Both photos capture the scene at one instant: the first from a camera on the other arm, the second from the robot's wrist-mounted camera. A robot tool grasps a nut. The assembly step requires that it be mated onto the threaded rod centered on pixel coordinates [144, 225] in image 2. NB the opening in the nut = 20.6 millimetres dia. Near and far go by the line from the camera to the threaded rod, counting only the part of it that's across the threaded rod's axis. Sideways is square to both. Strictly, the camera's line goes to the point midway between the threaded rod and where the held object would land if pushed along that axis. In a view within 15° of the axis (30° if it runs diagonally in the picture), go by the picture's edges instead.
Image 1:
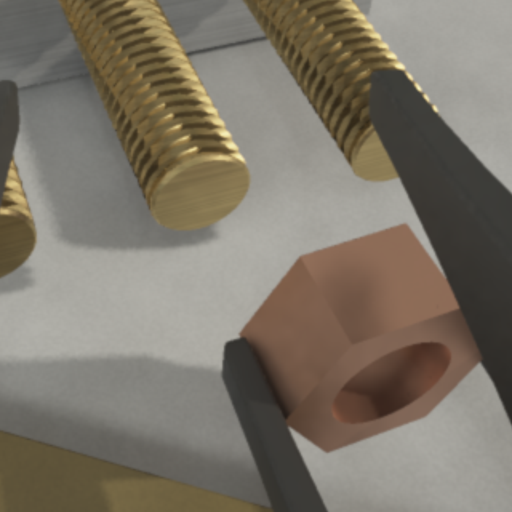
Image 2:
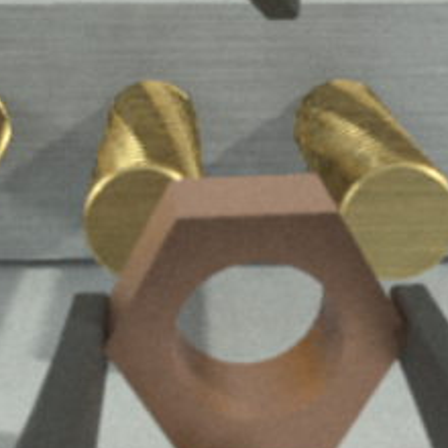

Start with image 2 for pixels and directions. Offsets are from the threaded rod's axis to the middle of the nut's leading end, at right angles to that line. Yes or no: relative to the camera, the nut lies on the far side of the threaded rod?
Yes
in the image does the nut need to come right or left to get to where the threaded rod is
left
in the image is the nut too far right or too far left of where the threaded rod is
too far right
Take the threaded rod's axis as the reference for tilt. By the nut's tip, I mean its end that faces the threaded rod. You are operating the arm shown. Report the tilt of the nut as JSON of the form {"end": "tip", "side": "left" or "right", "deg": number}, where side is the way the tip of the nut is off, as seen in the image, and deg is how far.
{"end": "tip", "side": "left", "deg": 2}
